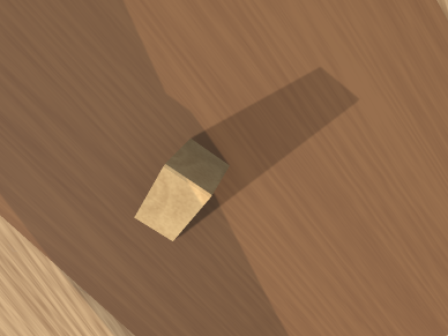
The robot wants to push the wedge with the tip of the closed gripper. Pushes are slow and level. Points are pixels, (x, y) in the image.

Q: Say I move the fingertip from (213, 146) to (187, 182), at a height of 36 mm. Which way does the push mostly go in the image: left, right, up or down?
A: down

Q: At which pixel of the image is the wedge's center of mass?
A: (182, 189)

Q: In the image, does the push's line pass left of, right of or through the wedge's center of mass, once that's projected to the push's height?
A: Through it

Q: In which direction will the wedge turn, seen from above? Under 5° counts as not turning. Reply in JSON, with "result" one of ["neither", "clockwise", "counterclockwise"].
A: {"result": "neither"}
